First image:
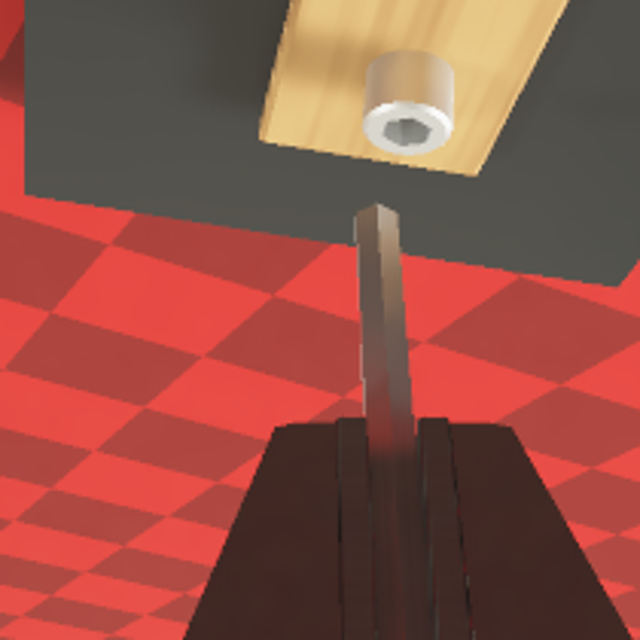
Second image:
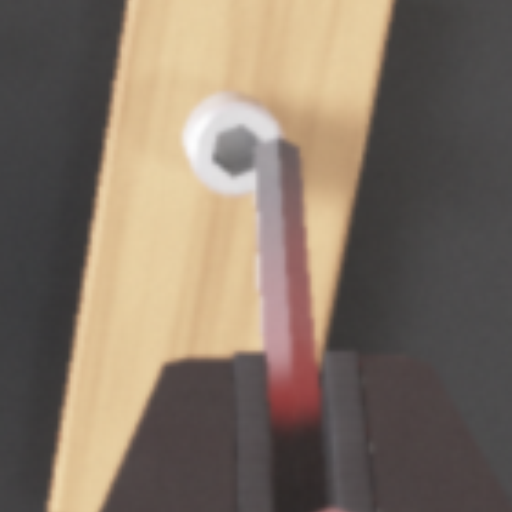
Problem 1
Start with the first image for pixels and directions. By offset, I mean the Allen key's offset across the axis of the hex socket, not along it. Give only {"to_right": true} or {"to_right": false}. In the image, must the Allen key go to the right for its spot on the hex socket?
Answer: {"to_right": true}
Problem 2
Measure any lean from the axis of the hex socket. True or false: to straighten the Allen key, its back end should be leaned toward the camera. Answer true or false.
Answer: false
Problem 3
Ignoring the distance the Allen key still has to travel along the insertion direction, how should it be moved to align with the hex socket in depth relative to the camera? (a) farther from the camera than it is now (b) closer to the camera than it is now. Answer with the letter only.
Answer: b
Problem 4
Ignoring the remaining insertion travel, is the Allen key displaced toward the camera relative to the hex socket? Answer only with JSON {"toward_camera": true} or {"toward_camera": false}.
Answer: {"toward_camera": false}
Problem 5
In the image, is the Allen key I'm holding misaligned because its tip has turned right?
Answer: No
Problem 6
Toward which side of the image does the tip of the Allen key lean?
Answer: Left
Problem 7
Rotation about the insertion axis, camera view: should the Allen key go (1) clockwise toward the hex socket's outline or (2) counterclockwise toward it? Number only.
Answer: 1
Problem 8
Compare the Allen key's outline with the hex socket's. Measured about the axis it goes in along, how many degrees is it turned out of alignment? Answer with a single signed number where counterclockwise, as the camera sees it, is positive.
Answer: +10.6 degrees
